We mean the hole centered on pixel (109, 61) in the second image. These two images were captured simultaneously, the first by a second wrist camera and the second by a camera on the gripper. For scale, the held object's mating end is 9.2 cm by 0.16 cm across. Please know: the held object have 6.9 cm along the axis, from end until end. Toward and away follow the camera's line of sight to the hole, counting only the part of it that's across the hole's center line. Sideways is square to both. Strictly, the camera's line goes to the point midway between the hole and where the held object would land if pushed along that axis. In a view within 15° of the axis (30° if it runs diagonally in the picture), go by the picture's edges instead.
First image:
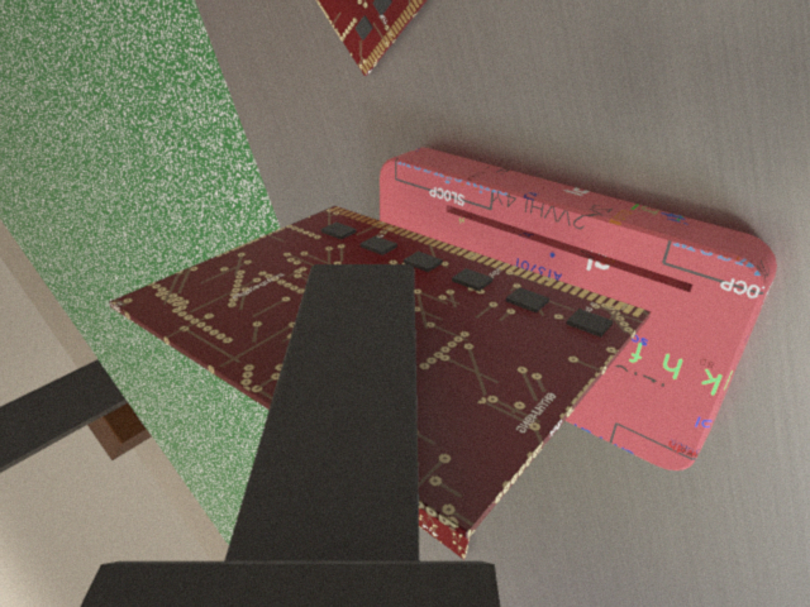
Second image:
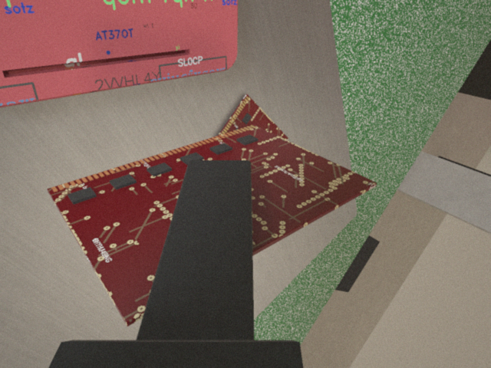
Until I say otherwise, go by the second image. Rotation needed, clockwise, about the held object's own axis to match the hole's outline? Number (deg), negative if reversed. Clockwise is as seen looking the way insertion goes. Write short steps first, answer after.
Across its leading end, its midline runs from (54, 188) to (249, 127)
Matched to the hole, that would run from (53, 185) to (249, 129)
So it's rolled about 1° counterclockwise
Answer: 1

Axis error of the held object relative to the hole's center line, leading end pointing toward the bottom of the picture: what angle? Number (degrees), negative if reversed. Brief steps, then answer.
Leading end at (167, 152)
50 mm back along its center line: (241, 208)
If it were straight, that would be at (241, 208)
The difference has a component of 0.0 px toward the bottom of the picture
At about 2.54 px/mm, that's 0.0 / 2.54 = 0.0 mm
Its tail end leans asin(0.0 / 50) = 0° that way
Answer: 0

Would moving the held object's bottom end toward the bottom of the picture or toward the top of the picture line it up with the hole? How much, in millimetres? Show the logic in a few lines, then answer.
Leading end at (167, 152), hole at (109, 61)
Gap along the axis ≈ 65.5 mm
Pushed straight in, it lands at (109, 109)
Its miss has a component of 47.2 px toward the bottom of the picture
Scale that way ≈ 1.95 px/mm
Offset = 47.2 / 1.95 = 24.2 mm
Answer: up, 24.2 mm
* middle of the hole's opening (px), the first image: (554, 243)
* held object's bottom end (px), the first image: (467, 252)
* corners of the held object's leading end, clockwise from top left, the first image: (341, 207), (640, 307), (638, 313), (341, 212)
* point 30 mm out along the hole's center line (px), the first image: (511, 276)
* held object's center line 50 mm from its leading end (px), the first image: (323, 343)
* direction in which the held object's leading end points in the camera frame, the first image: [0.62, -0.42, 0.66]
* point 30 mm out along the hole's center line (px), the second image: (134, 73)
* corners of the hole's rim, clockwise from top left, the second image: (4, 70), (188, 49), (188, 54), (7, 77)
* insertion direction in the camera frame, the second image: [-0.62, -0.42, 0.66]
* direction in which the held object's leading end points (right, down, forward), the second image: [-0.62, -0.42, 0.66]
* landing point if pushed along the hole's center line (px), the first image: (579, 180)
